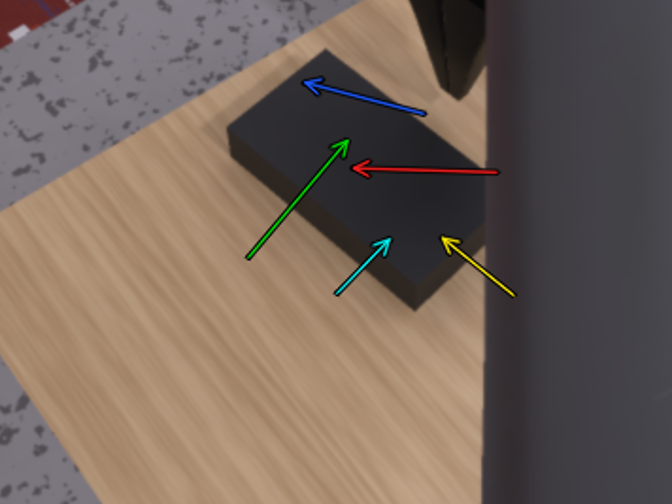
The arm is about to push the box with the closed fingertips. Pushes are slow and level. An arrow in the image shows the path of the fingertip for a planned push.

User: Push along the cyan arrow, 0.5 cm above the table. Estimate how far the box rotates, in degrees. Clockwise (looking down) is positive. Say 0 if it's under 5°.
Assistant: -13
